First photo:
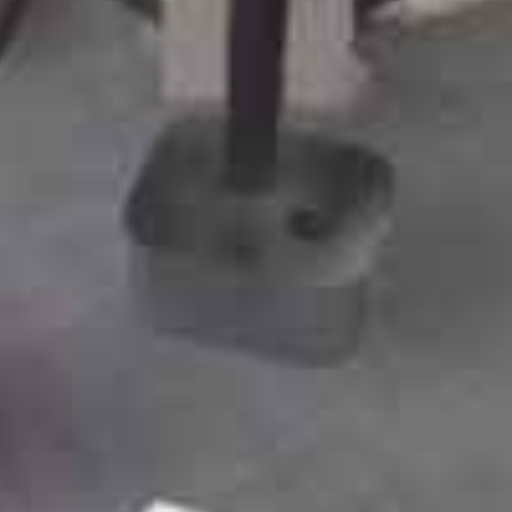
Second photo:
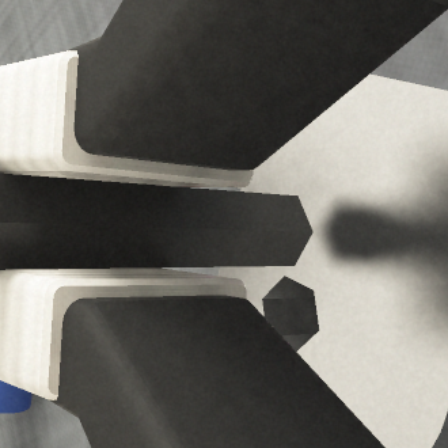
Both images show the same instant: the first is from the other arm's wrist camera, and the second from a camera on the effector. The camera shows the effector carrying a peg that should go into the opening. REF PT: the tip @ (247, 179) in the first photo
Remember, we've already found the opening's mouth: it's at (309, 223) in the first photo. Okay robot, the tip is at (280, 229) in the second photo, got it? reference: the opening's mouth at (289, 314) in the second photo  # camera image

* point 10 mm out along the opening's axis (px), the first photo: (314, 181)
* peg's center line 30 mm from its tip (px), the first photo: (257, 35)
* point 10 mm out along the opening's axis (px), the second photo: (236, 316)
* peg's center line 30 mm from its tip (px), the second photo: (84, 223)
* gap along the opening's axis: 6.9 mm
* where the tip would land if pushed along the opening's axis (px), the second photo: (316, 231)
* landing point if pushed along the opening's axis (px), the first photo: (246, 207)
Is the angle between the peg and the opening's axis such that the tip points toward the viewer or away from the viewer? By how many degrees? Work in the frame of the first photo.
toward, 2°
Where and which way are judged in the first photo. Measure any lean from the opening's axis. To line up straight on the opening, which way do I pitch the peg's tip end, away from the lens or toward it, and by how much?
Away from the lens, 2°
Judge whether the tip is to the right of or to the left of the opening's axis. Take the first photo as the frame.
left
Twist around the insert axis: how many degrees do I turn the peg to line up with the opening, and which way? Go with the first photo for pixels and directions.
16°, clockwise
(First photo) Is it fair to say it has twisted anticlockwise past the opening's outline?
Yes
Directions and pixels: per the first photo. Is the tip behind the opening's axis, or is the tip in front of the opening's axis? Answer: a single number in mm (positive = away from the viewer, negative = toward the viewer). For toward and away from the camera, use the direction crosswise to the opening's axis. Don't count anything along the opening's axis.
2.5
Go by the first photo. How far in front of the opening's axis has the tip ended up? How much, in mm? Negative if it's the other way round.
-2.5
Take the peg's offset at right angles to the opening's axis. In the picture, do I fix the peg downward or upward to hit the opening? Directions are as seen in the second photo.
Fix it downward in the picture.
